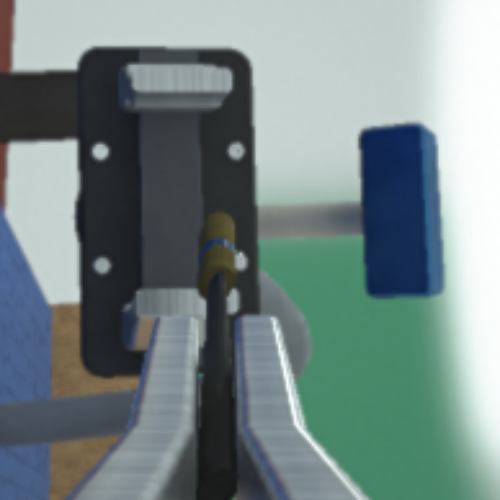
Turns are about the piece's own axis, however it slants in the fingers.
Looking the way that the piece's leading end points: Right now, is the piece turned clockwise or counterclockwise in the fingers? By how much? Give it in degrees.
Clockwise, 19 degrees
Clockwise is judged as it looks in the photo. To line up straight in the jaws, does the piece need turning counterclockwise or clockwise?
Counterclockwise
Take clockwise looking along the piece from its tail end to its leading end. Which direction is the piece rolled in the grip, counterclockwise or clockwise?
Clockwise
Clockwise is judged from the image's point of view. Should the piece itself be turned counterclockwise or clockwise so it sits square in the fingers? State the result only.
Counterclockwise
